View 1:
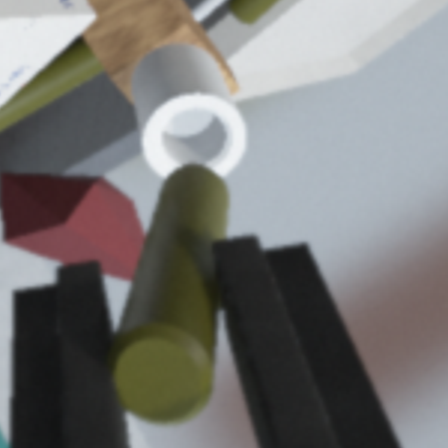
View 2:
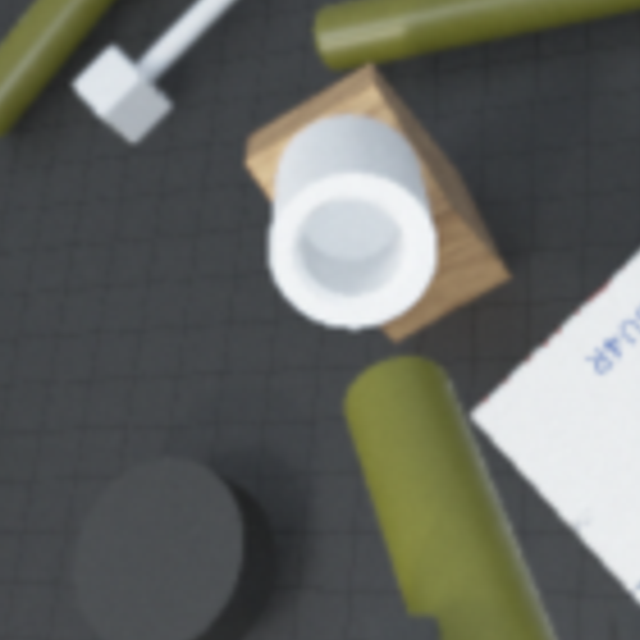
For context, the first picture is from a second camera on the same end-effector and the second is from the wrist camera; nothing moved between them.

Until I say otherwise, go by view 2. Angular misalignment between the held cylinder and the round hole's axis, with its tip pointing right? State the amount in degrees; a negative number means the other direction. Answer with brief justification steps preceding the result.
Tip at (395, 390)
30 mm back along its center line: (474, 609)
If it were straight, that would be at (411, 547)
The difference has a component of 58.8 px right
At about 10.92 px/mm, that's 58.8 / 10.92 = 5.4 mm
Its rear end leans asin(5.4 / 30) = 10° that way, so its tip points left
=> -10

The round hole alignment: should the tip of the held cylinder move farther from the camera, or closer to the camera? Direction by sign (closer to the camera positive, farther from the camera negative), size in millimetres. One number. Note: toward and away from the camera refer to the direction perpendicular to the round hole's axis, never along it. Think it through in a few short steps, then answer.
View 2: tip at (395, 390), round hole at (353, 251)
View 1: tip at (195, 194), round hole at (194, 140)
Let g be the gap along the axis, d the offset away from view 2's camera, and s the offset to the right in view 2
s ≈ 3.6 mm
In view 2 it looks 15.5 mm out along the axis: 0.38 g + 0.92 d - 0.02 s = 15.5
In view 1 it looks 8.9 mm out along the axis: 0.52 g - 0.85 d - 0.1 s = 8.9
Solving: g = 27.1 mm, d = 5.7 mm
=> 5.7

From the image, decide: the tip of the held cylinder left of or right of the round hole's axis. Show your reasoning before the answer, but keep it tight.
Tip at (395, 390), round hole at (353, 251)
Gap along the axis ≈ 27.1 mm
Pushed straight in, it lands at (384, 290)
Its miss has a component of 27.9 px right
Scale that way ≈ 7.86 px/mm
Offset = 27.9 / 7.86 = 3.5 mm
=> Right

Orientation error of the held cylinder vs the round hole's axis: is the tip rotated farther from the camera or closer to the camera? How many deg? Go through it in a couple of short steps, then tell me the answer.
Tip at (395, 390)
30 mm back along its center line: (474, 609)
If it were straight, that would be at (411, 547)
The difference has a component of 77.6 px farther from the camera
At about 9.25 px/mm, that's 77.6 / 9.25 = 8.4 mm
Its rear end leans asin(8.4 / 30) = 16° that way, so its tip points closer to the camera
=> Closer, 16 deg
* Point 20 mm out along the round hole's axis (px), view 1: (212, 195)
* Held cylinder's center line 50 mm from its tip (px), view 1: (168, 327)
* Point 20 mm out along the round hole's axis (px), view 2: (357, 318)
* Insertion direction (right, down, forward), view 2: [0.00, -0.33, 0.94]
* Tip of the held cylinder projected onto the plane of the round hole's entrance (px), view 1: (172, 119)
